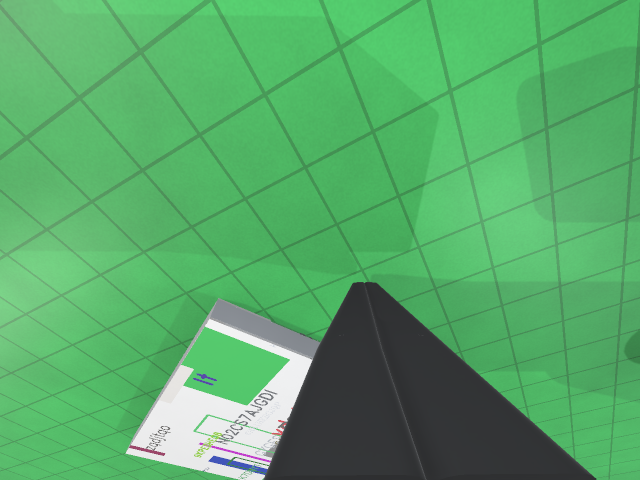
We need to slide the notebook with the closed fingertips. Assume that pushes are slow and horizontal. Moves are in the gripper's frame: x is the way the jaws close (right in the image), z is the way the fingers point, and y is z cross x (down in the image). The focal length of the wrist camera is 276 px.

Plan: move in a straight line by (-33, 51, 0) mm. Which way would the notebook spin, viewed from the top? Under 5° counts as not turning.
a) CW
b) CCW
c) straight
c
